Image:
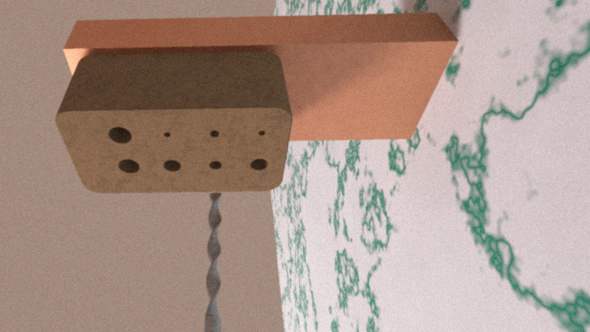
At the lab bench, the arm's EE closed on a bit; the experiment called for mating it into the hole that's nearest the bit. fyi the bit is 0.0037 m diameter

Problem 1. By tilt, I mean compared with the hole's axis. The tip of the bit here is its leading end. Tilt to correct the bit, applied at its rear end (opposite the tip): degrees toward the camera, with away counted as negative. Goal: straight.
-2°

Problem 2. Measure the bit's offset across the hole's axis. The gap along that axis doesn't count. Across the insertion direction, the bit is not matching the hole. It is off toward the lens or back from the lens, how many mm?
Toward the lens, 3.4 mm.
